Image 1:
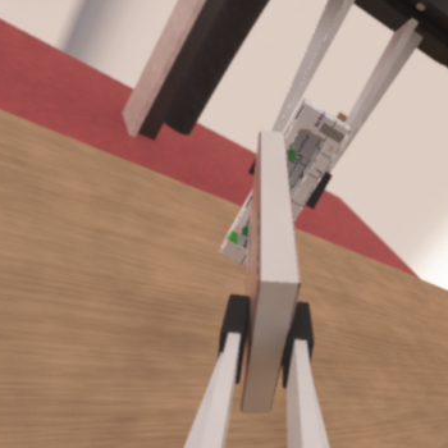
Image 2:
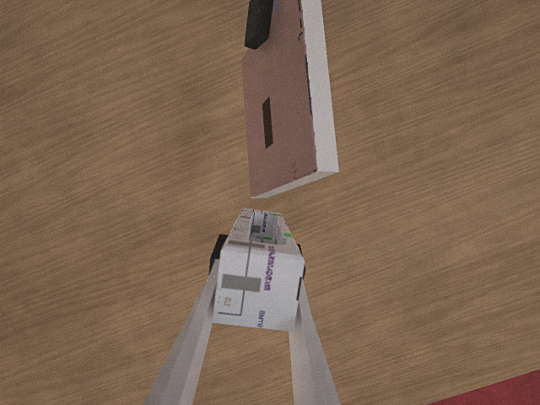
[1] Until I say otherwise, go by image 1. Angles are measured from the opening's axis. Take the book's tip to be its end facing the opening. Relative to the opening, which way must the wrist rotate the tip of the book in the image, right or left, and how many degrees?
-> Right, 6 degrees
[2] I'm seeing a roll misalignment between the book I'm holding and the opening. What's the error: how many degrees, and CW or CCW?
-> 22° CCW
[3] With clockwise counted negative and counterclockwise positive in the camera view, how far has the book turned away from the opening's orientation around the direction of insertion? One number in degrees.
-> +22°
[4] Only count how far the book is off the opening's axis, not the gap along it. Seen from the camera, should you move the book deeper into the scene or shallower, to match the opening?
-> Deeper
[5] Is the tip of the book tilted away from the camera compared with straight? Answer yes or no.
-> no
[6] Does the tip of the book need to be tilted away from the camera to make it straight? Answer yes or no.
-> yes
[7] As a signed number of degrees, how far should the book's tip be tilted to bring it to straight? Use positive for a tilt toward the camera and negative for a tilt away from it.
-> -16°
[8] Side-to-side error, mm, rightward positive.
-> -7.6 mm
